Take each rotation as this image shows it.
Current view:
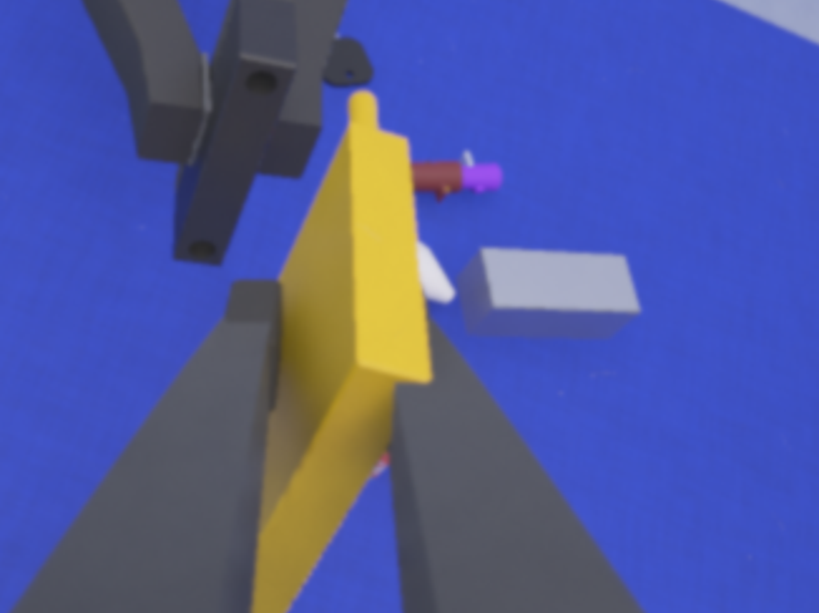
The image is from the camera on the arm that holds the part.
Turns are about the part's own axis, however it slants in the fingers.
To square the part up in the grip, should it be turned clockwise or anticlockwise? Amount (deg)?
20.2 deg anticlockwise
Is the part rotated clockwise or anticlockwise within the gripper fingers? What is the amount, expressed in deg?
20.2 deg clockwise
